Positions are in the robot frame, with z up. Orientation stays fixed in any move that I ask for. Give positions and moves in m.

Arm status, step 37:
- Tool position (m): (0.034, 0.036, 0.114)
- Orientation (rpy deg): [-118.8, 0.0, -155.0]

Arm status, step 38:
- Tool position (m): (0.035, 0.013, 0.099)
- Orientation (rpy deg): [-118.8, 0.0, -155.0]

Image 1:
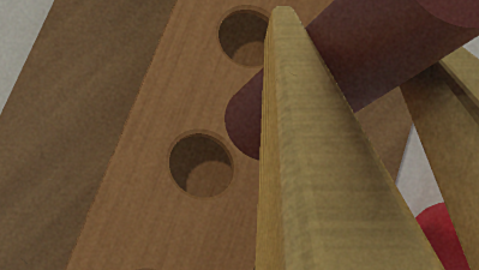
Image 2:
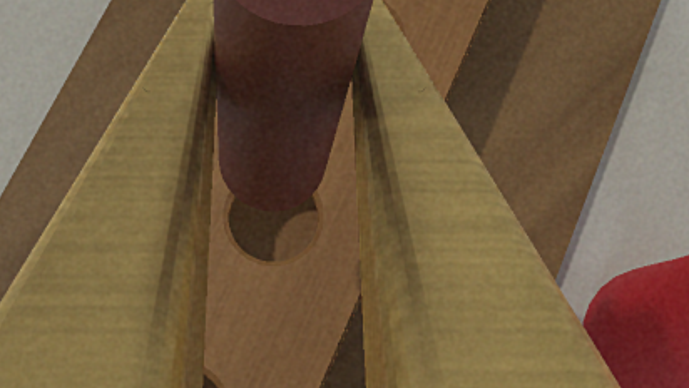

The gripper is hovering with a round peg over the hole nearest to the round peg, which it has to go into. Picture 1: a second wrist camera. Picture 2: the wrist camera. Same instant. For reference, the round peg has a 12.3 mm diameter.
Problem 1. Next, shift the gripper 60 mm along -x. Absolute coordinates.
(-0.025, 0.013, 0.099)
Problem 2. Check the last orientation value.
[-118.8, 0.0, -155.0]
